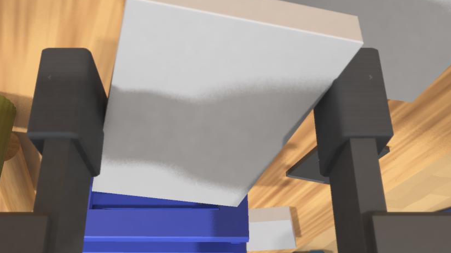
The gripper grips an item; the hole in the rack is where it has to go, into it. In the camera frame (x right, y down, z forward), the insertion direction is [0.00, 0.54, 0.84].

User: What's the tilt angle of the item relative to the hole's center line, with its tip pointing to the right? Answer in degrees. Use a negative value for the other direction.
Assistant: -15
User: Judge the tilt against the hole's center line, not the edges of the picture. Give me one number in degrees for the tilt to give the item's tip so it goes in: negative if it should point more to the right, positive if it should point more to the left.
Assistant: -15°
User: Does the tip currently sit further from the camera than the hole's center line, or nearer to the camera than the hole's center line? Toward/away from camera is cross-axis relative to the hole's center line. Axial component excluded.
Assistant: Nearer
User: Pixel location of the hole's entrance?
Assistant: [154, 199]
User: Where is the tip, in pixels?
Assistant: [167, 188]
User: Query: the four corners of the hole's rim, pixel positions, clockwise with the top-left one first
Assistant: [91, 189], [219, 189], [219, 210], [88, 209]
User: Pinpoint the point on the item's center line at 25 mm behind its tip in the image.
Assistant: [187, 144]
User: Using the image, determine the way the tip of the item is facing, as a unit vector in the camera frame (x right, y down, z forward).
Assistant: [-0.26, 0.54, 0.80]
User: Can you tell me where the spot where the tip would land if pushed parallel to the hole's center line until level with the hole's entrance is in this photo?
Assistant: [171, 215]
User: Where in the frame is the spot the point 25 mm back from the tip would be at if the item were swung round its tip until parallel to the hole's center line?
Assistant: [159, 145]
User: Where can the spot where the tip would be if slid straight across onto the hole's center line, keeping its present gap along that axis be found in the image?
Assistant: [148, 171]
